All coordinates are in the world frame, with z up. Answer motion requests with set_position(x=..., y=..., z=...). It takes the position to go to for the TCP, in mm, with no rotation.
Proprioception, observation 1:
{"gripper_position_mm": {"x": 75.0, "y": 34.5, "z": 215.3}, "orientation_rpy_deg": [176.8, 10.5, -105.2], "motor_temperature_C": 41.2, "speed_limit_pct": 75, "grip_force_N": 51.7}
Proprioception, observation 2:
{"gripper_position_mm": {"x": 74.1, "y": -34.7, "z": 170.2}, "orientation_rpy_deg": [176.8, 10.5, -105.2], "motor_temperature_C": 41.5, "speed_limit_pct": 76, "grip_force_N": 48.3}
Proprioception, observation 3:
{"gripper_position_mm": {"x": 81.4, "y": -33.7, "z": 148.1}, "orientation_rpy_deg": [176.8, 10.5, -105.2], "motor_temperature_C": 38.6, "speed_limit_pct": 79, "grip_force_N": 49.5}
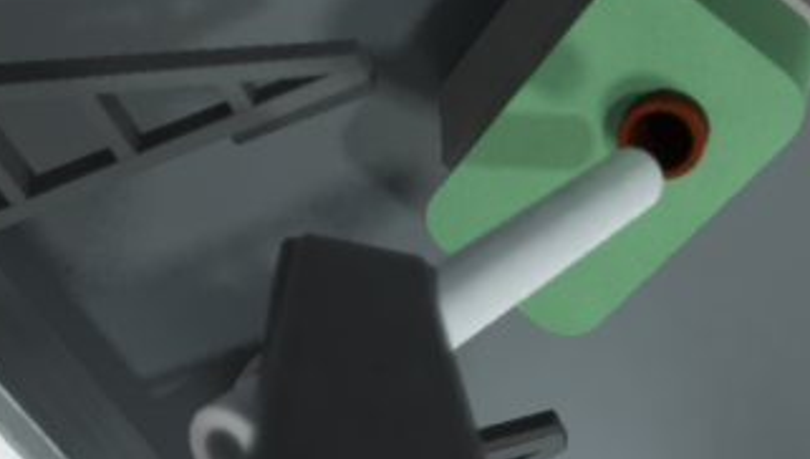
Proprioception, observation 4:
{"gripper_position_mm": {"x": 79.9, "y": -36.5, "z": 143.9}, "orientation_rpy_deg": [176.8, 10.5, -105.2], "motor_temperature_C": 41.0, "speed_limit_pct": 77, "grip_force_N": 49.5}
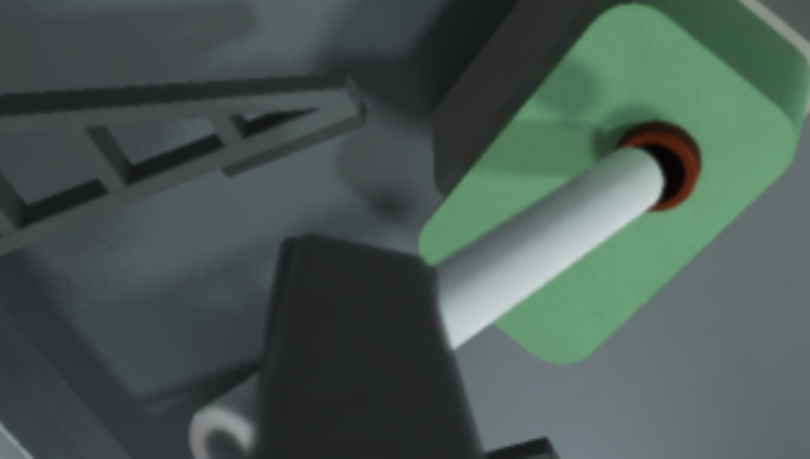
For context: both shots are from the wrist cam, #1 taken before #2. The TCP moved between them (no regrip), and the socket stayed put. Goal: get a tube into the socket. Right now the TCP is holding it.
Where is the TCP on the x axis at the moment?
79.9

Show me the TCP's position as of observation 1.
{"x": 75.0, "y": 34.5, "z": 215.3}

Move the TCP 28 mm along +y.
set_position(x=79.9, y=-8.5, z=143.9)
